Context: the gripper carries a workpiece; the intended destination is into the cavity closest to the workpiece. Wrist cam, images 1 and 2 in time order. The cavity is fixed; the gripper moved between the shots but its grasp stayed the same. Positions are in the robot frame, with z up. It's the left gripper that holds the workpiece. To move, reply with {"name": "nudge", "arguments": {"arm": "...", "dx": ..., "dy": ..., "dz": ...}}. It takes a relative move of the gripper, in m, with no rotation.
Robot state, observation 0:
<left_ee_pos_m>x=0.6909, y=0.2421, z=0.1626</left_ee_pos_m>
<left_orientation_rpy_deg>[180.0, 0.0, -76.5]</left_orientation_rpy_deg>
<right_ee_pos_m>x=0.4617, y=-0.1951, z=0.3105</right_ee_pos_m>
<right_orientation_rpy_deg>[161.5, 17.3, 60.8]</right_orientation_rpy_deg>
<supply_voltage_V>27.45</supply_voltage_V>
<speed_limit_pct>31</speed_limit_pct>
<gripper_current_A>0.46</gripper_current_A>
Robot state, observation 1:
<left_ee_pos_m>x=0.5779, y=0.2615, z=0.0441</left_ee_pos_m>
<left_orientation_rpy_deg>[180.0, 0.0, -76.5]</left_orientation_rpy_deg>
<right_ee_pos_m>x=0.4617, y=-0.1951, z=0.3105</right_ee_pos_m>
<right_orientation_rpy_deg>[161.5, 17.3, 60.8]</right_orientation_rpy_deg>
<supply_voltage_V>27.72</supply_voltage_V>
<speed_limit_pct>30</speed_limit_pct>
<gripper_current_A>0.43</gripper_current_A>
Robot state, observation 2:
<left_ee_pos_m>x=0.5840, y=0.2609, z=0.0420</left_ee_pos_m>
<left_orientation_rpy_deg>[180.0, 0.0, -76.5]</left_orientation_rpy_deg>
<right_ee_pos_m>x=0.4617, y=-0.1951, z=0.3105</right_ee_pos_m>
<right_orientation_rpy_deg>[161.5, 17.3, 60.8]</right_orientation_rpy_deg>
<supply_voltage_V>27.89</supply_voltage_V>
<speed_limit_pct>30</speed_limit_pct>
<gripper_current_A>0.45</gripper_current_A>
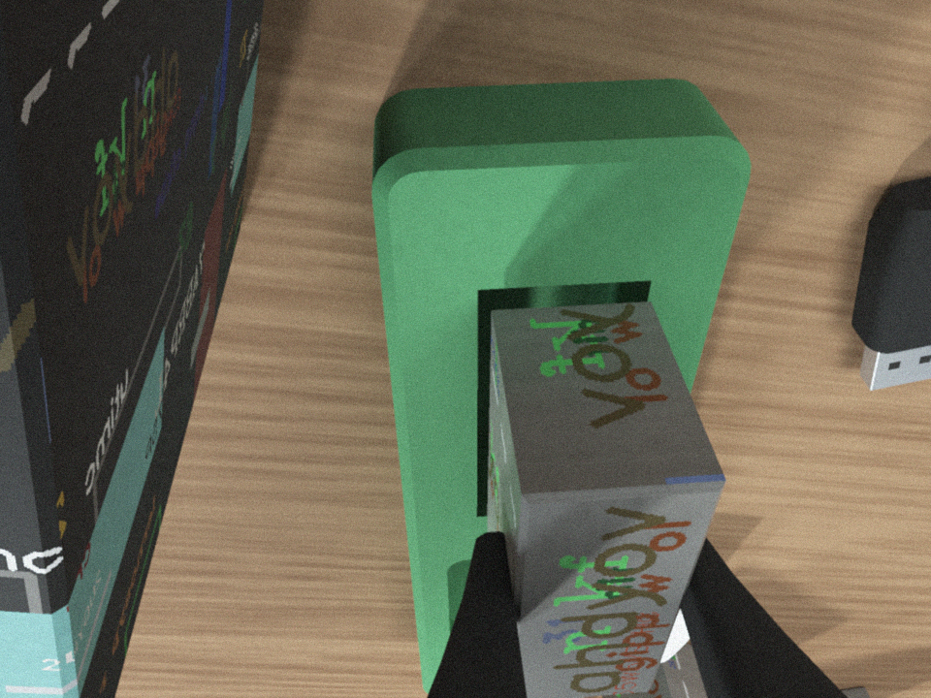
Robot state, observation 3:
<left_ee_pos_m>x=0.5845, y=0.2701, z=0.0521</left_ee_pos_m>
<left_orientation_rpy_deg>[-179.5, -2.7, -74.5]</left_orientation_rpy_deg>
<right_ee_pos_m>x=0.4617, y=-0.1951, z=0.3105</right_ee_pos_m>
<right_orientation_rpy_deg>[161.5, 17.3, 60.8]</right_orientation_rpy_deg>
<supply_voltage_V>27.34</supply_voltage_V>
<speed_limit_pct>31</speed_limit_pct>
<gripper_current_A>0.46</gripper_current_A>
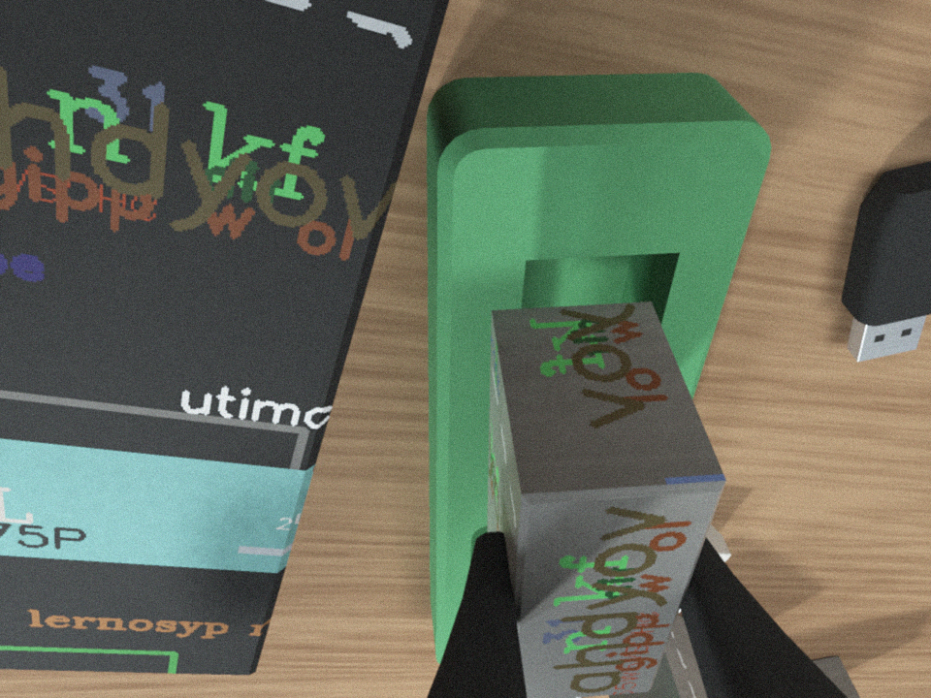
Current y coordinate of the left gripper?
0.2701
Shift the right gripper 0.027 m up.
{"name": "nudge", "arguments": {"arm": "right", "dx": 0.0000, "dy": 0.0000, "dz": 0.0270}}
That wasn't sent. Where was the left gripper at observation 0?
x=0.6909, y=0.2421, z=0.1626
